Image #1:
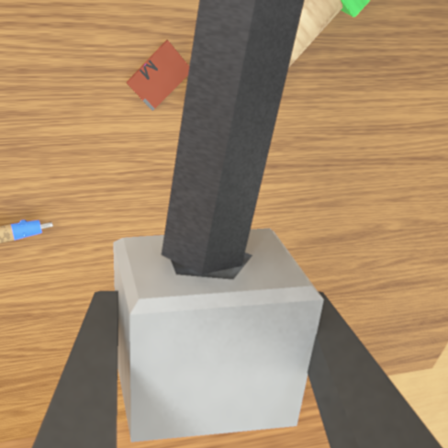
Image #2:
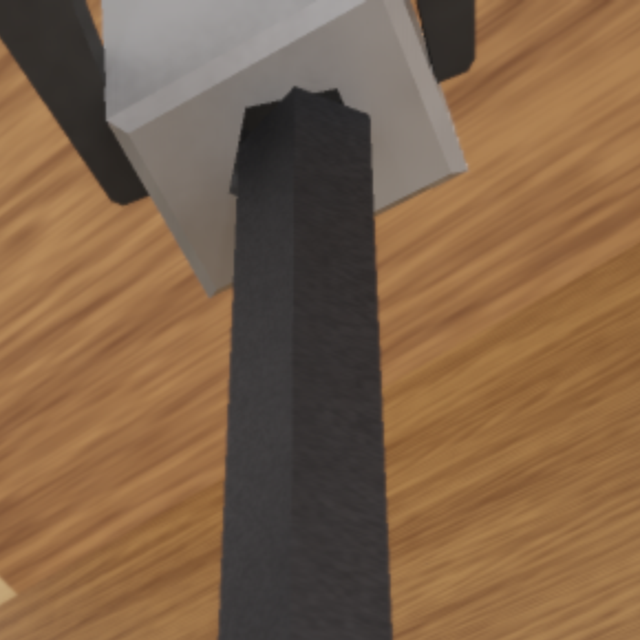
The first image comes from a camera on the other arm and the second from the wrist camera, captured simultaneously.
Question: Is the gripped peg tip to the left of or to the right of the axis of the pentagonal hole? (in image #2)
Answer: Right
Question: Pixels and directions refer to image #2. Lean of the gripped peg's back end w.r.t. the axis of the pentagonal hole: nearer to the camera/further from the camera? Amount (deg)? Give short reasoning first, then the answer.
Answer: Leading end at [307, 149]
50 mm back along its center line: [308, 411]
If it were straight, that would be at [354, 386]
The difference has a component of 15.6 px further from the camera
At about 7.3 px/mm, that's 15.6 / 7.3 = 2.1 mm
Its back end leans asin(2.1 / 50) = 2° that way, so its leading end points nearer to the camera
=> Further, 2 deg
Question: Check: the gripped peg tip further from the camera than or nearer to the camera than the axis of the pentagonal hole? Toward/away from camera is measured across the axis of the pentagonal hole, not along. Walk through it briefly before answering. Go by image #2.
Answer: Image #2: leading end at [307, 149], pentagonal hole at [297, 157]
Image #1: leading end at [201, 254], pentagonal hole at [207, 258]
Let g be the gap along the axis, d the offset away from image #2's camera, and s the offset to the right in image #2
s ≈ 1.5 mm
In image #2 it looks -0.6 mm out along the axis: 0.49 g + 0.87 d - 0.01 s = -0.6
In image #1 it looks 0.7 mm out along the axis: 0.88 g + 0.48 d - 0.02 s = 0.7
Solving: g = 1.7 mm, d = -1.6 mm
=> Nearer
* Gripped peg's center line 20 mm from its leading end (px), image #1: [218, 162]
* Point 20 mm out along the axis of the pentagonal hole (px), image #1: [214, 168]
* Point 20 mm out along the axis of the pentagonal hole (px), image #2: [313, 241]
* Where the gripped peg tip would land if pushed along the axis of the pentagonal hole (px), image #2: [306, 143]
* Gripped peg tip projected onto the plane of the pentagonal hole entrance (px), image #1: [200, 261]
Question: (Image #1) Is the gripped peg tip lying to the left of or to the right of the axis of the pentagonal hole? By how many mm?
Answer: Left, 1.4 mm
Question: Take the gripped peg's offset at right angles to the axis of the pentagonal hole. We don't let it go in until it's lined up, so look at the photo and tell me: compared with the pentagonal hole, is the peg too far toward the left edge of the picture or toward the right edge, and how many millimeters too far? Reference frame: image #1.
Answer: Toward the left edge, 1.4 mm
